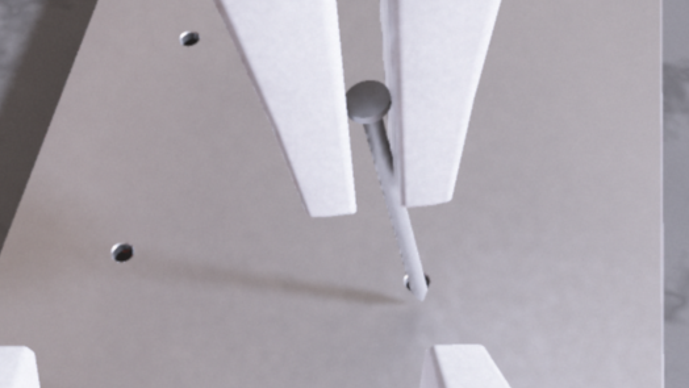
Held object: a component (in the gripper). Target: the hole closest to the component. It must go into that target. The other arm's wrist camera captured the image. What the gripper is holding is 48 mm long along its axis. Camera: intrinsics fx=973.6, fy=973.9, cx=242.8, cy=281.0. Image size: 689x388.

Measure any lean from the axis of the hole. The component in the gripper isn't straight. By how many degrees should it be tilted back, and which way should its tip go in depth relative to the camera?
3°, tip toward the camera

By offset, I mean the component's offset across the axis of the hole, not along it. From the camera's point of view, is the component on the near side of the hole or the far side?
The near side.

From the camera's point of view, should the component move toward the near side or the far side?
Toward the far side.

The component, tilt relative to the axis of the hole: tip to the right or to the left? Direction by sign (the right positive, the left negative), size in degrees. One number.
7

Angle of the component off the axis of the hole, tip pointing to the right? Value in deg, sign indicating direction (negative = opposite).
7
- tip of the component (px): (422, 300)
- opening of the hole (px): (417, 281)
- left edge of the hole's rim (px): (405, 281)
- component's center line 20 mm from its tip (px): (403, 231)
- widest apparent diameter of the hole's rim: 24 px
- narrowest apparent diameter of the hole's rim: 20 px
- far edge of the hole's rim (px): (417, 271)
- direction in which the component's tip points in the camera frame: [0.28, 0.46, 0.84]
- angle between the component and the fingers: 24°
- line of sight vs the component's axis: 28°
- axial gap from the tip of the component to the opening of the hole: 2 mm
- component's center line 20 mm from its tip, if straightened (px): (422, 223)
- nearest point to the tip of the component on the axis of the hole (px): (417, 276)
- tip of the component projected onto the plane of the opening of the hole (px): (421, 305)
